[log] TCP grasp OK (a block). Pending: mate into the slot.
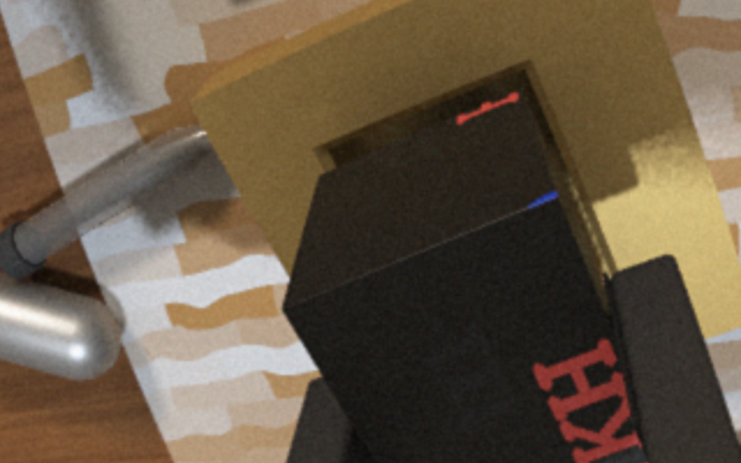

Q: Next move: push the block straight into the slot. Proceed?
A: No. Tilt the block's rear end 3 deg to the left, pivoting on its leading end. Move the block 0.5 mm to the right. Then push it straight in.
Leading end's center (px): (480,260)
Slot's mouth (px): (483,238)
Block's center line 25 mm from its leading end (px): (487,324)
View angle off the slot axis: 27 deg
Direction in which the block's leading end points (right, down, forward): [-0.03, -0.51, 0.86]
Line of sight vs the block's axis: 26 deg
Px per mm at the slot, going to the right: 4.9
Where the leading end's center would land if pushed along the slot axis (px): (480,237)
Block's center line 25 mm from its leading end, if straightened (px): (479,328)
